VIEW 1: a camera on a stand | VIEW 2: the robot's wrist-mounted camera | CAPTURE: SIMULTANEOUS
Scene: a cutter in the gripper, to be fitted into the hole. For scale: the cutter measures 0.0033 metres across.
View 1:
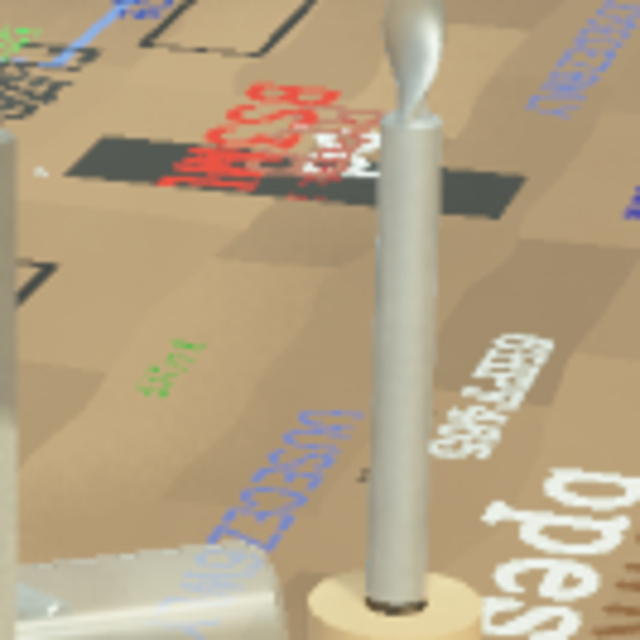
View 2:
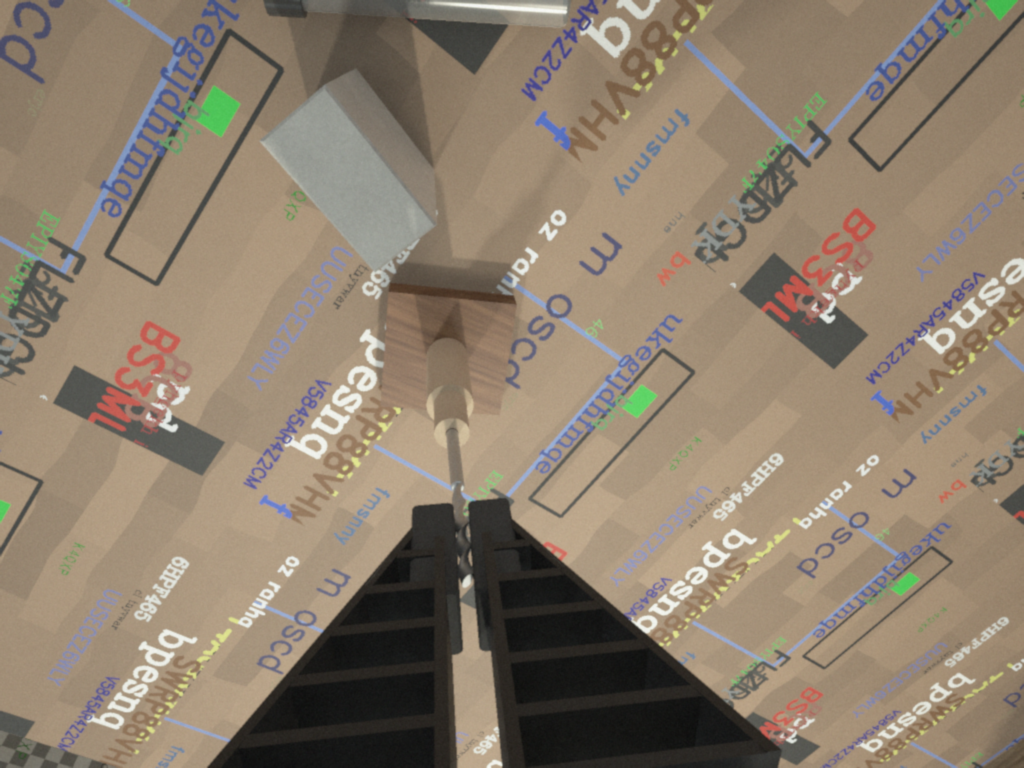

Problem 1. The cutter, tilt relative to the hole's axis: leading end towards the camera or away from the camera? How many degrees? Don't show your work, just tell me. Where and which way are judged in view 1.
towards, 3°
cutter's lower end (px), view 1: (395, 598)
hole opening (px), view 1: (395, 603)
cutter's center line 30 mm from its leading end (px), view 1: (413, 60)
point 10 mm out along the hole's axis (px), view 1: (402, 432)
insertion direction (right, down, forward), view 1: [0.01, 0.92, 0.39]
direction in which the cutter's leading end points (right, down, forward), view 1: [0.01, 0.94, 0.33]
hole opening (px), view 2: (451, 433)
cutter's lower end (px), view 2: (452, 433)
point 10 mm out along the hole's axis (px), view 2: (453, 453)
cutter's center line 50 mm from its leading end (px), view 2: (464, 548)
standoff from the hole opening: 0.2 mm
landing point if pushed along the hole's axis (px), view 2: (452, 433)
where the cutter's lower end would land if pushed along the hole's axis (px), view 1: (395, 602)
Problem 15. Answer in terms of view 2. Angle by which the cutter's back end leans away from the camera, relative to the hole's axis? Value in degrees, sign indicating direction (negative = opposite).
-3
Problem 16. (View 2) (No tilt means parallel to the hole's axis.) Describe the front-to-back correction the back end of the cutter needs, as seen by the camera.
Leaning away from the camera
